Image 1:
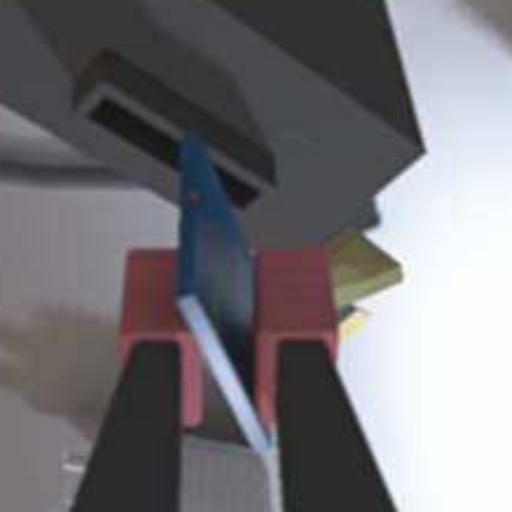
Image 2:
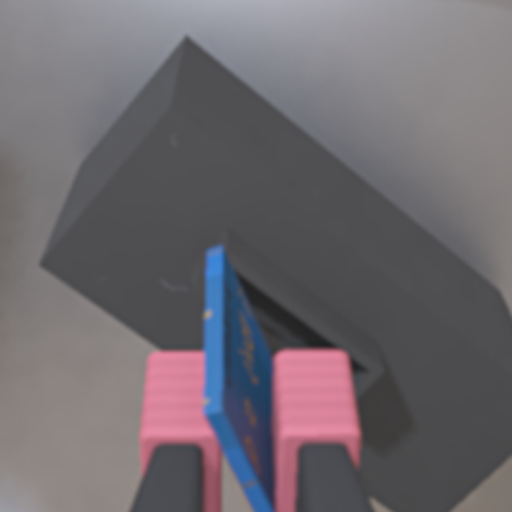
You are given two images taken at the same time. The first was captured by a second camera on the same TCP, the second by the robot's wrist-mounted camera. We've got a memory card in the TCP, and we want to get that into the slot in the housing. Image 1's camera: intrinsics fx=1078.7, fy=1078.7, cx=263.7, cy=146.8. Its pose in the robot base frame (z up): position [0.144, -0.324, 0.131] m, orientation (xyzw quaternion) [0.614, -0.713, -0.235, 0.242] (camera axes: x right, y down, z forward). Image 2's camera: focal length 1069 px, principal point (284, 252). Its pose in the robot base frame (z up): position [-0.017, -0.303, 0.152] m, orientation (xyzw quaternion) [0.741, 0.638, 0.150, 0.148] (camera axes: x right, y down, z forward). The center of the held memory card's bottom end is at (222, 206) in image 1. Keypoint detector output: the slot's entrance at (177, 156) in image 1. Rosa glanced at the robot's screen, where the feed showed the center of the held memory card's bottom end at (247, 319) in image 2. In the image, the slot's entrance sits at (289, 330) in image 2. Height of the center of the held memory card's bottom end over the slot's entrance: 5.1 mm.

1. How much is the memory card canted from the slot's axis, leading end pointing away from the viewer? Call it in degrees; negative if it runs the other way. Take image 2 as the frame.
-8
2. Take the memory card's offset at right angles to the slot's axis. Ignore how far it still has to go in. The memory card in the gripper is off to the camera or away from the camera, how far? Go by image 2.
To the camera, 4.7 mm.
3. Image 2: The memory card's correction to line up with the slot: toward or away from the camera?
Away
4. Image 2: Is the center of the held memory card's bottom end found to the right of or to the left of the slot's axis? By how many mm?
Left, 5.7 mm
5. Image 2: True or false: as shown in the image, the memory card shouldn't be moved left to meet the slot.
True
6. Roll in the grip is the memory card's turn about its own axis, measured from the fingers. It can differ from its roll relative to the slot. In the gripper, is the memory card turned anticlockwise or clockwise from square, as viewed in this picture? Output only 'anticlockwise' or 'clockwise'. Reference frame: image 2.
anticlockwise
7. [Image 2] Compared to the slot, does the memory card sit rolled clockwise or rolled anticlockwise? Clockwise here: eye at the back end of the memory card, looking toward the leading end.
Clockwise
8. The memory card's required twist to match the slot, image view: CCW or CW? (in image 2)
CCW
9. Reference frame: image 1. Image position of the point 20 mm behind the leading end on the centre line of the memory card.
(225, 305)
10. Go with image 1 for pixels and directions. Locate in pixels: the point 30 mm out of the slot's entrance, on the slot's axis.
(175, 329)
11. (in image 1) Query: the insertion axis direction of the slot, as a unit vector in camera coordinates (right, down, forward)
[-0.06, -0.63, 0.77]
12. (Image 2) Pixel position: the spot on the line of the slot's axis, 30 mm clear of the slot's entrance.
(300, 455)
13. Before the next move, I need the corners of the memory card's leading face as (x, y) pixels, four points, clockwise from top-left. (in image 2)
(207, 250), (222, 244), (285, 383), (270, 387)
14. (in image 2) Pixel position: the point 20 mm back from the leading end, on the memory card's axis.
(250, 418)
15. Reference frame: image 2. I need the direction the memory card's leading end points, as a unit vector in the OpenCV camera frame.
[-0.05, -0.53, 0.85]
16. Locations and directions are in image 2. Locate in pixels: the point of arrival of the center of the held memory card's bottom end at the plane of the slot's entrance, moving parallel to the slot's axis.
(247, 302)
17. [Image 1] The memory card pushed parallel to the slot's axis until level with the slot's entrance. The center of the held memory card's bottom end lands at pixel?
(221, 180)
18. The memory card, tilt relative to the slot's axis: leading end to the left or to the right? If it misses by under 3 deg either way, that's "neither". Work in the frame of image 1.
neither
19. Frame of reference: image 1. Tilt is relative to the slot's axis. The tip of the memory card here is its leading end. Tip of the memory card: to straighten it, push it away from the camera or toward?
Toward
